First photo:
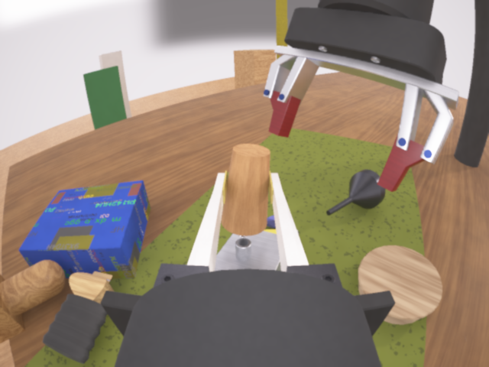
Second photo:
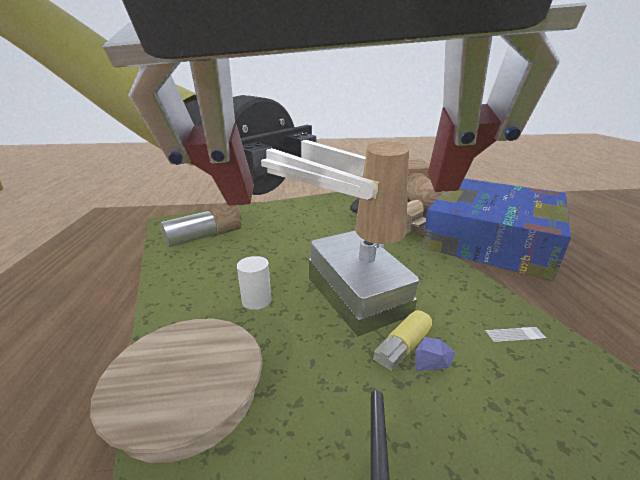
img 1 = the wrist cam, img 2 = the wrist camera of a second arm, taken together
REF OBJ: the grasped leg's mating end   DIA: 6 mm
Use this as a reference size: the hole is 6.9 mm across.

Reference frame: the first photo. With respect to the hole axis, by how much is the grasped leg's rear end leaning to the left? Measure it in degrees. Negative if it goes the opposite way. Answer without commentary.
-5
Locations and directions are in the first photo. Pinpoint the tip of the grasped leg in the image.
[242, 235]
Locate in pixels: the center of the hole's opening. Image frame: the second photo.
[368, 242]
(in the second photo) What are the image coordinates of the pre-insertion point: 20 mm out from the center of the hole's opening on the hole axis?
[372, 214]
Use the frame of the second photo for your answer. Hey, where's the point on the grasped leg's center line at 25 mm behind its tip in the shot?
[382, 211]
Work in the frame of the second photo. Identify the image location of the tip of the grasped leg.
[379, 245]
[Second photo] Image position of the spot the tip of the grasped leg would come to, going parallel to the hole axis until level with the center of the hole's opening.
[379, 246]
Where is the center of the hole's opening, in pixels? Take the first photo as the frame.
[243, 242]
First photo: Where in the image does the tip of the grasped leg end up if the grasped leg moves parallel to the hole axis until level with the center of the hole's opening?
[242, 235]
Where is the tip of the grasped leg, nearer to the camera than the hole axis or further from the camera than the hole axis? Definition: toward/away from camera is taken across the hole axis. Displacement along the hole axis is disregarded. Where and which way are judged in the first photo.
further
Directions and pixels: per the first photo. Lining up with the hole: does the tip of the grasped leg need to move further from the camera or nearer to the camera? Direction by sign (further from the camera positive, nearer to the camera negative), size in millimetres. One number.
-7.2
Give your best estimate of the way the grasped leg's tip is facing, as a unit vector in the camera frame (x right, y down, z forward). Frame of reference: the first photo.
[-0.09, 0.88, 0.46]
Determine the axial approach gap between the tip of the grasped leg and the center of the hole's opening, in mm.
0.4
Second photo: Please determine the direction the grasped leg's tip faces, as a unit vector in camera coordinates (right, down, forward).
[0.03, 0.82, 0.57]
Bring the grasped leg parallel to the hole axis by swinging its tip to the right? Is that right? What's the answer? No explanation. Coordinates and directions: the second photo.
no
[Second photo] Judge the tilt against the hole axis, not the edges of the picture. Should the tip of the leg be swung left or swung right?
It should be swung left.
